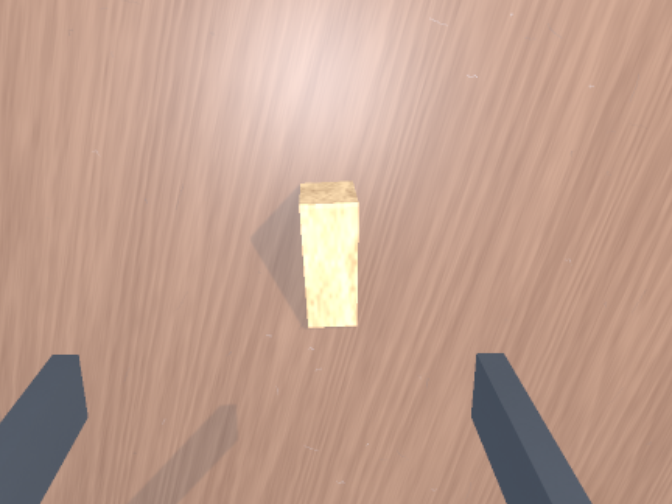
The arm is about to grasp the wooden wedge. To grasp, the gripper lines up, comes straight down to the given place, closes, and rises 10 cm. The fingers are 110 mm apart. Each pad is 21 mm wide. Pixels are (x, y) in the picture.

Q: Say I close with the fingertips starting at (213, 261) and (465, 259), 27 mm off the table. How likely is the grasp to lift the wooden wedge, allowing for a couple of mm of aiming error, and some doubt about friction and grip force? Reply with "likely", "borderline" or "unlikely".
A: unlikely
